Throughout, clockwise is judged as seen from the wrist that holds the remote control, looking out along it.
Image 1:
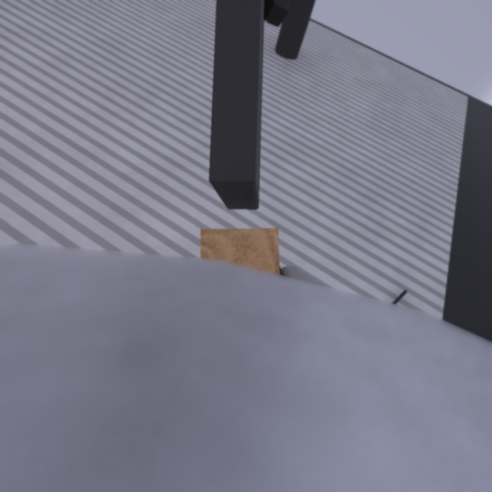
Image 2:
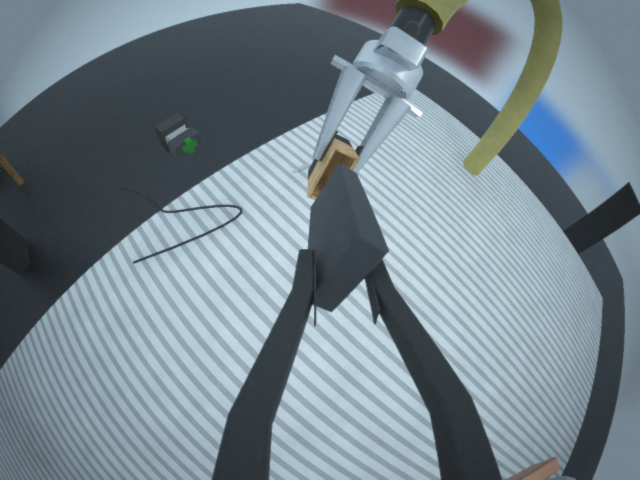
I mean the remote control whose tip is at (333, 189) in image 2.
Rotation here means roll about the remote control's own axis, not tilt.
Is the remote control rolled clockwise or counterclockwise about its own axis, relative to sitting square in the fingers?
clockwise

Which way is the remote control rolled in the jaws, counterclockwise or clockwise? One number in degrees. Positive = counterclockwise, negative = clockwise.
-30
